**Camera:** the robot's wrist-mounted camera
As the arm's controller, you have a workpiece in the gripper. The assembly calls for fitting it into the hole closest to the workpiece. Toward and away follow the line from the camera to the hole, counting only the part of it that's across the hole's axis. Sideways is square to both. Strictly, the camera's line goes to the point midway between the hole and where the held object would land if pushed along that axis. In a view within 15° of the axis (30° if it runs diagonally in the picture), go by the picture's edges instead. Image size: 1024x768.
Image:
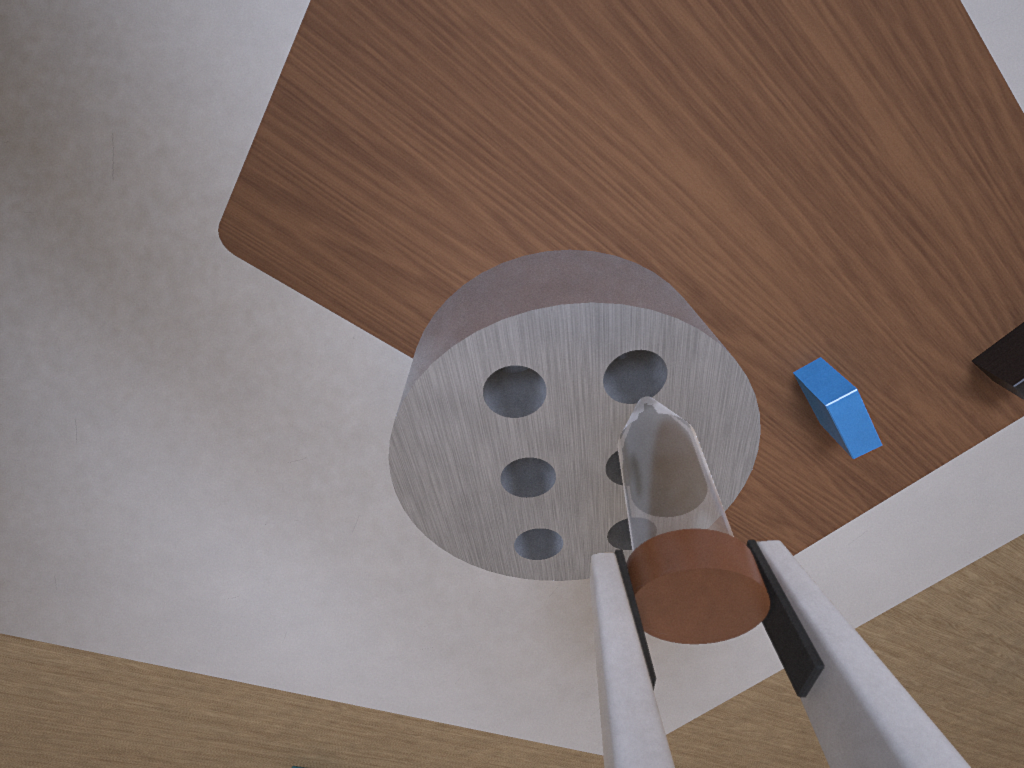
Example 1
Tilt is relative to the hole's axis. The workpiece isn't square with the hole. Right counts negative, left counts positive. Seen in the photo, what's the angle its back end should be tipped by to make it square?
-6°
